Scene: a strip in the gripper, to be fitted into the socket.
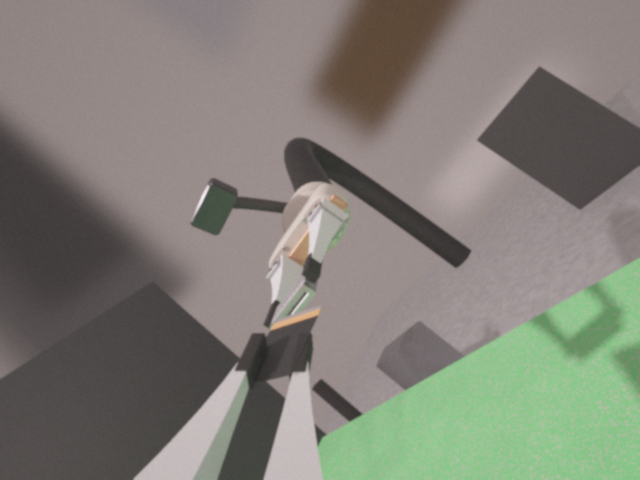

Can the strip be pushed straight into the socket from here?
No. Tilt the strip's tail end 11° right and 4° toward the camera, pivoting on its tip. Turn it 27° counterclockwise, as seen from its tail end. Shift the strip 4.5 mm left and 8.9 mm away from the camera. Then guide it straight in.

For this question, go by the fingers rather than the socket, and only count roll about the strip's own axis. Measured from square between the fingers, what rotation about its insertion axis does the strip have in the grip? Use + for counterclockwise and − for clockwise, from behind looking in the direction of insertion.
24°

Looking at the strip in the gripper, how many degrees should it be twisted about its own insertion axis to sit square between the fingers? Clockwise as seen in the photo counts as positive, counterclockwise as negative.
24°
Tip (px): (299, 312)
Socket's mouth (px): (291, 311)
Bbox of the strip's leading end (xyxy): [278, 304, 322, 320]
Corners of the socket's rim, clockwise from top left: (305, 292), (307, 293), (279, 329), (276, 327)
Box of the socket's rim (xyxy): [276, 292, 307, 329]
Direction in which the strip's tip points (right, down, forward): [0.26, -0.34, 0.90]
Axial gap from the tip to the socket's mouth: 13.0 mm
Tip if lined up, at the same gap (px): (288, 324)
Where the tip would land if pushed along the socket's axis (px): (302, 300)
